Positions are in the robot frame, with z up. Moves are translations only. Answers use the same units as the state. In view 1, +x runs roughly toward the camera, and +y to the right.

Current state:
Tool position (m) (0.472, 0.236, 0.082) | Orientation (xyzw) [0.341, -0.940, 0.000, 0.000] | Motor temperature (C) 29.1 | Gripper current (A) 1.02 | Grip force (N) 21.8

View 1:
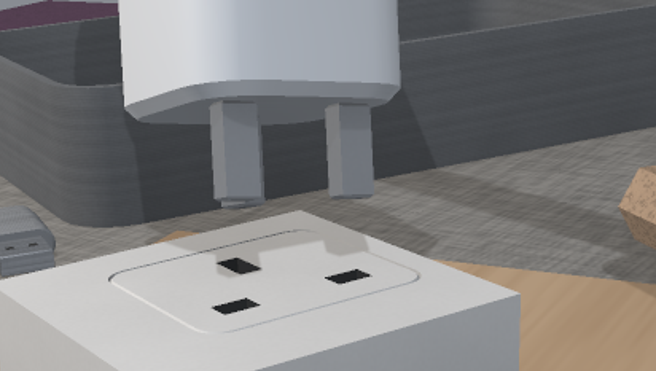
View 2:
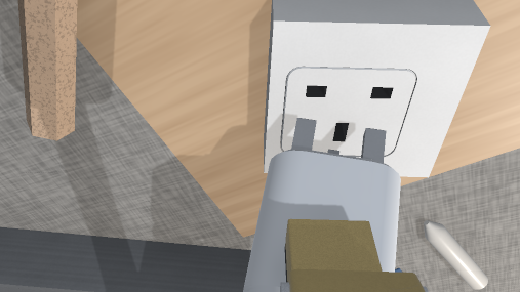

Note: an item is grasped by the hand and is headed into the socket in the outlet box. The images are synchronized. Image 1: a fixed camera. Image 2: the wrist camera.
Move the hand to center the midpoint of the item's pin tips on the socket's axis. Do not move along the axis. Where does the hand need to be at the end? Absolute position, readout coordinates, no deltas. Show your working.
Now at (0.472, 0.236, 0.082)
Move by (0.005, -0.001, 0.000)
x: 0.472 + 0.005 = 0.477
y: 0.236 - 0.001 = 0.235
z: 0.082 + 0.000 = 0.082
=> (0.477, 0.235, 0.082)
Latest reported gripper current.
1.02 A
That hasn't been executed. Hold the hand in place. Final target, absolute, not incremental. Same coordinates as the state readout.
(0.472, 0.236, 0.082)
